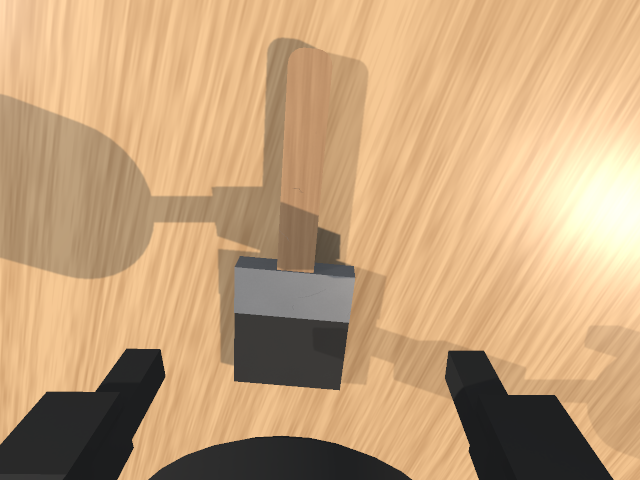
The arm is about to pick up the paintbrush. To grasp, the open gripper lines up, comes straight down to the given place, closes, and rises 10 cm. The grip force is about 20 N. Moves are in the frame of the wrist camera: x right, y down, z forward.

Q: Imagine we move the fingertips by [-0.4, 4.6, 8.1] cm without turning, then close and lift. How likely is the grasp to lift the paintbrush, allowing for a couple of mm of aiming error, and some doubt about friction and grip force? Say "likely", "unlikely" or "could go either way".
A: unlikely

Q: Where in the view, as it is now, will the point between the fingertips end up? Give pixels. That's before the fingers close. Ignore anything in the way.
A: [302, 398]

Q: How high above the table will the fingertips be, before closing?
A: 0.6 cm
